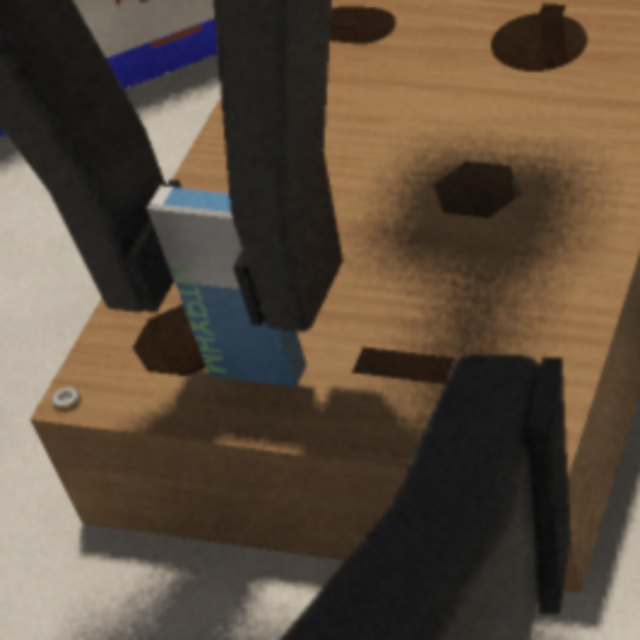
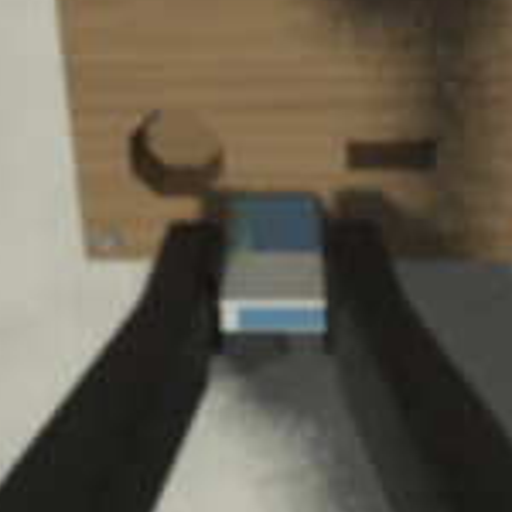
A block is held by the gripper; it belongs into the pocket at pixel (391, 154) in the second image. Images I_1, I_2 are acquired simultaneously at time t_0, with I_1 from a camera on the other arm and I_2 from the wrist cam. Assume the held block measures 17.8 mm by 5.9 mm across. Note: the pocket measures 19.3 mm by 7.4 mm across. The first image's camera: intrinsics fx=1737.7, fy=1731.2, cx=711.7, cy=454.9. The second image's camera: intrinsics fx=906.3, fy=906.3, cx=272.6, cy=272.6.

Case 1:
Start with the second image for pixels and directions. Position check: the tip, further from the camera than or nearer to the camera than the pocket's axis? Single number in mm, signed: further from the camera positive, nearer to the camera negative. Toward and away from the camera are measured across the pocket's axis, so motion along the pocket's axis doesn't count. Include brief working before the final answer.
The second image: tip at [273, 207], pocket at [391, 154]
The first image: tip at [259, 372], pocket at [403, 365]
Let g be the gap along the axis, d the offset away from the second image's camera, and s the offset to the right in the second image
s ≈ -26.5 mm
In the second image it looks 3.0 mm out along the axis: 0.39 g + 0.91 d + 0.16 s = 3.0
In the first image it looks 4.8 mm out along the axis: 0.7 g - 0.68 d - 0.22 s = 4.8
Solving: g = 4.4 mm, d = 6.1 mm
Answer: 6.1
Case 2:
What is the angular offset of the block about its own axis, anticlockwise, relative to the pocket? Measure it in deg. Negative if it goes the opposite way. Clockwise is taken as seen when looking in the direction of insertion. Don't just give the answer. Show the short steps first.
Across its tip, its midline runs from [234, 207] to [311, 207]
Matched to the pocket, that would run from [234, 207] to [311, 207]
So it's rolled about 0°
Answer: 0
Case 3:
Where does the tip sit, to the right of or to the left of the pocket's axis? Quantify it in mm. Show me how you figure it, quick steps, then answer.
Tip at [273, 207], pocket at [391, 154]
Gap along the axis ≈ 4.4 mm
Pushed straight in, it lands at [273, 198]
Its miss has a component of 123.4 px to the left
Scale that way ≈ 4.66 px/mm
Offset = 123.4 / 4.66 = 26.5 mm
Answer: left, 26.5 mm
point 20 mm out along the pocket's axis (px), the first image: [385, 292]
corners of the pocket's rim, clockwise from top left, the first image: [362, 346], [455, 357], [444, 384], [350, 373]
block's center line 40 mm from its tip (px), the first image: [207, 218]
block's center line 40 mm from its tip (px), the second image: [273, 304]
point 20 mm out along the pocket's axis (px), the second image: [403, 193]
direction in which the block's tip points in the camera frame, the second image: [0.00, -0.49, 0.87]
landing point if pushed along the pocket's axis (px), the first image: [264, 387]
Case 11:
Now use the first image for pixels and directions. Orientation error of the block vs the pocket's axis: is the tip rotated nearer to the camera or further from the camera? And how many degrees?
0°
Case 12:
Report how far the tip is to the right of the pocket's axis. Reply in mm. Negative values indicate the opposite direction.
-26.9
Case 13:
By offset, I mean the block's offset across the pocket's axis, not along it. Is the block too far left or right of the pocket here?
left
